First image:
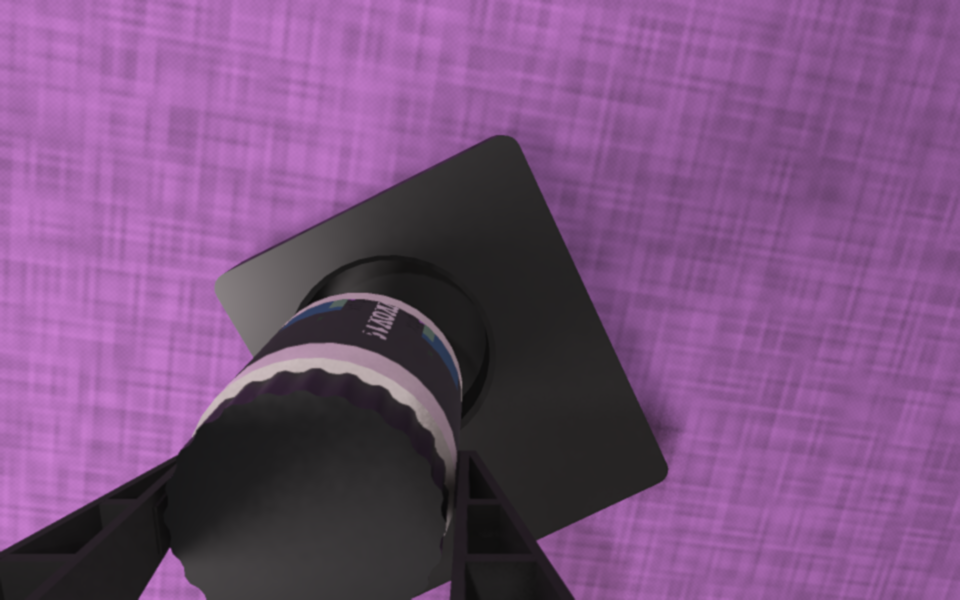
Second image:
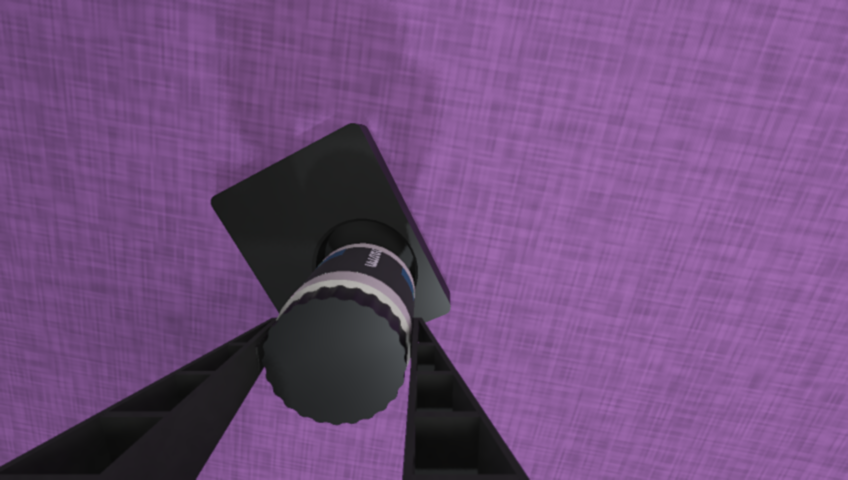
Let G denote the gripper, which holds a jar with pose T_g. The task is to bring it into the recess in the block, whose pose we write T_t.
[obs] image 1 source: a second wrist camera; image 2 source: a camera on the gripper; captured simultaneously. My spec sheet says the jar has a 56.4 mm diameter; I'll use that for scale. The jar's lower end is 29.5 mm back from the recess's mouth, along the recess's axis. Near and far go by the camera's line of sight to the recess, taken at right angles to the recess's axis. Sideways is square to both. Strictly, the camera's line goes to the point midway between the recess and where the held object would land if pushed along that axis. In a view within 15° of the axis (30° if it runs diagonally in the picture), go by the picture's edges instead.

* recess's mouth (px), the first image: (391, 358)
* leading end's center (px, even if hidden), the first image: (363, 386)
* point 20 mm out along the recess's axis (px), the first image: (387, 378)
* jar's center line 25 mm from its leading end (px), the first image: (348, 422)
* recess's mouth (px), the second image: (364, 271)
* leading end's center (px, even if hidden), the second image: (364, 291)
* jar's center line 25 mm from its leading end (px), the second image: (356, 310)
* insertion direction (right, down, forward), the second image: [0.06, -0.27, 0.96]
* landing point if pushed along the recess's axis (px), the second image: (374, 272)
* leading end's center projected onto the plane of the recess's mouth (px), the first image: (373, 355)
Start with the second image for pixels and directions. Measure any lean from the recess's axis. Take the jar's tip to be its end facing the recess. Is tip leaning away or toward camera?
away
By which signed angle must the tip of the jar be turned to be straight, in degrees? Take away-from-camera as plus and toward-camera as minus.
-3°
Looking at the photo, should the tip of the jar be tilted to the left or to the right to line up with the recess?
To the right.
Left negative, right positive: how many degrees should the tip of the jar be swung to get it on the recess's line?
2°
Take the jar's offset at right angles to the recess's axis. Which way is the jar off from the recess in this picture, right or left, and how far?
Right, 5.8 mm
